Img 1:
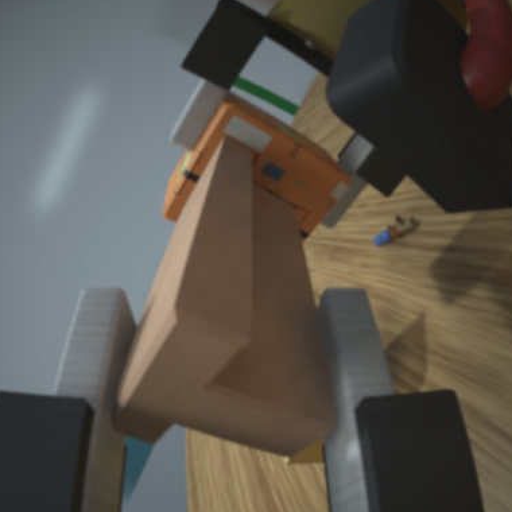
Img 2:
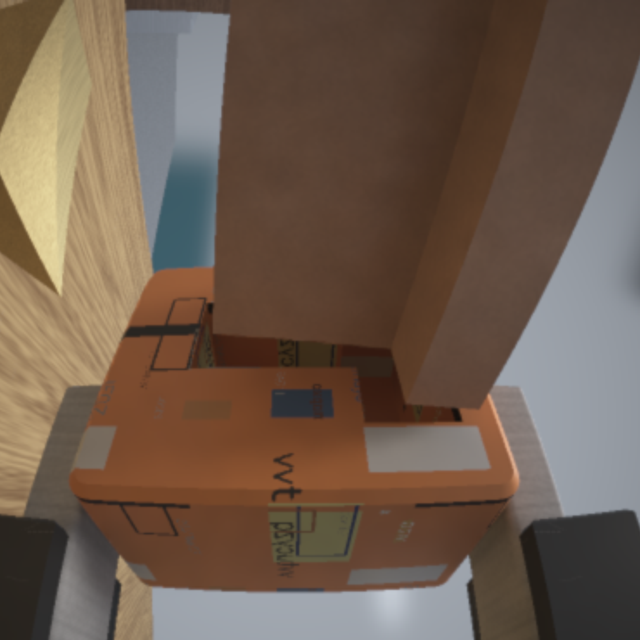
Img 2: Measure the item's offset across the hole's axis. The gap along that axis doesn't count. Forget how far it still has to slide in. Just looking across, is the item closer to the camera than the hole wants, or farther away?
closer
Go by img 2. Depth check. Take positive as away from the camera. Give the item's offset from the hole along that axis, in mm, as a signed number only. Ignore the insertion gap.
-3
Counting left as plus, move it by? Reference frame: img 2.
3 mm
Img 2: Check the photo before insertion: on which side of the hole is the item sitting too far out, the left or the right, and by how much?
The right, 3 mm
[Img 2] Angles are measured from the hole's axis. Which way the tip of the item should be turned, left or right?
It should be turned to the right.
